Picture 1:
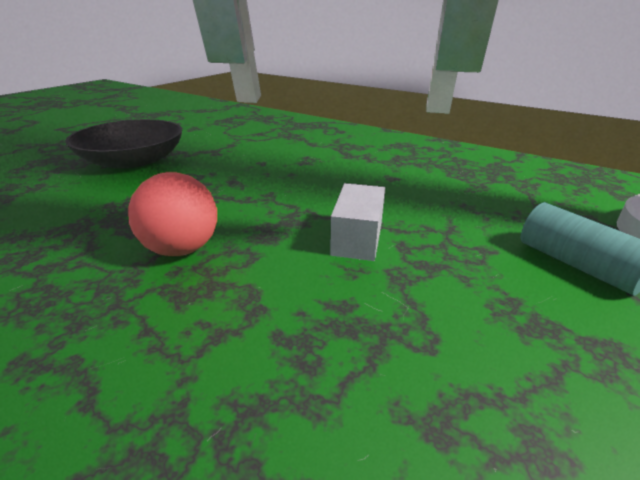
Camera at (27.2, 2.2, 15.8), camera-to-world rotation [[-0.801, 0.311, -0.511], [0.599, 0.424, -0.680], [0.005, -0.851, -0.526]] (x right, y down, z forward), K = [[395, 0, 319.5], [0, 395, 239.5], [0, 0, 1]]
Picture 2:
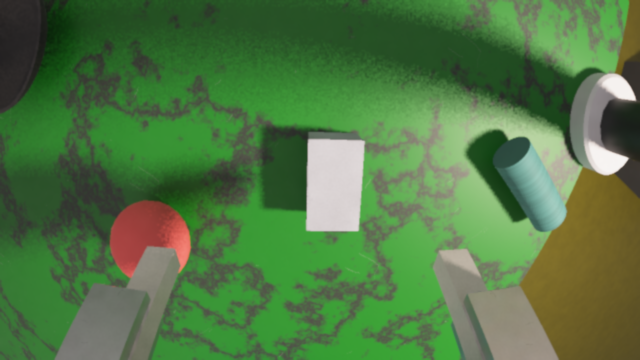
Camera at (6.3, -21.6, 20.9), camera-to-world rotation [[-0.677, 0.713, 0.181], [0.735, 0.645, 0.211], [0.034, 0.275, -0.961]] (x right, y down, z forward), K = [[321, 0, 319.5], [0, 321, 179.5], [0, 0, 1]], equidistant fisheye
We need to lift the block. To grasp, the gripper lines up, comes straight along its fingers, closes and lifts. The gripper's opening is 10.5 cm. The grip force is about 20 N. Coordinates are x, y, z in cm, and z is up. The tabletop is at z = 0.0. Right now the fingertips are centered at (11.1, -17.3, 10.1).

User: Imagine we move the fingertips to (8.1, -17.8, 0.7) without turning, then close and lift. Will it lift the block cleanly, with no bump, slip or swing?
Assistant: Yes

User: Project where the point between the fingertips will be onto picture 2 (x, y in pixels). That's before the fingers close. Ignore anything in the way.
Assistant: (333, 151)

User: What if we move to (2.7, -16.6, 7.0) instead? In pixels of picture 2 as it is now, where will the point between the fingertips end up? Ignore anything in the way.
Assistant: (442, 111)

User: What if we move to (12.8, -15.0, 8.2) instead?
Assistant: (319, 292)
